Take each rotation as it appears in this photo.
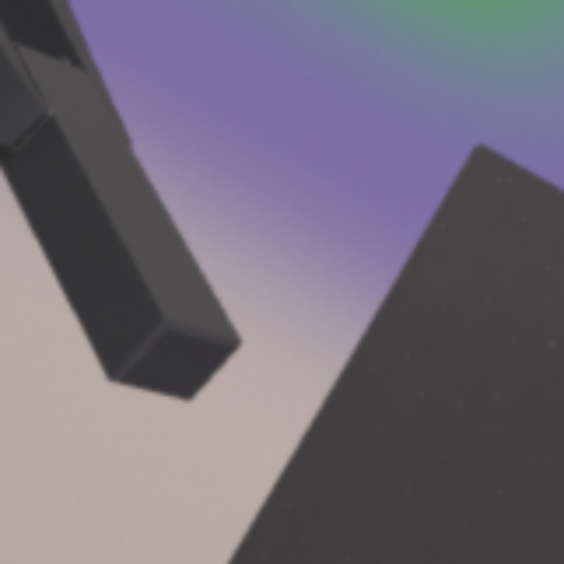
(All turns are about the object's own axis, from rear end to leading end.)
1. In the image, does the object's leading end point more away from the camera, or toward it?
toward
